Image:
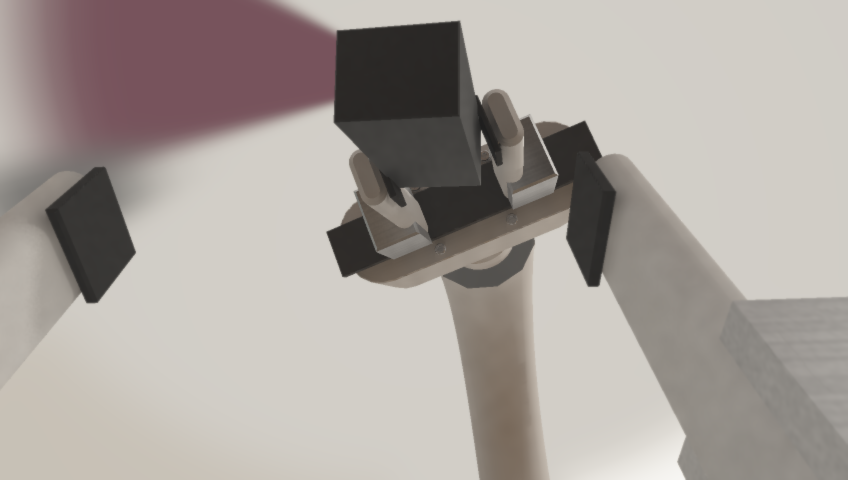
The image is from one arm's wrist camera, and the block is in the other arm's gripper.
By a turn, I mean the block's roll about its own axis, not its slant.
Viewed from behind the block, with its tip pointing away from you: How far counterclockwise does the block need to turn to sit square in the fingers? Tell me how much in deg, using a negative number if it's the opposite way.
-22

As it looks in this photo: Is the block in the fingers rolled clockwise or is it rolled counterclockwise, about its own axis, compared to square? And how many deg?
22° clockwise

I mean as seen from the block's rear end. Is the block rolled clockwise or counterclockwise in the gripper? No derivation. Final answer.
Counterclockwise
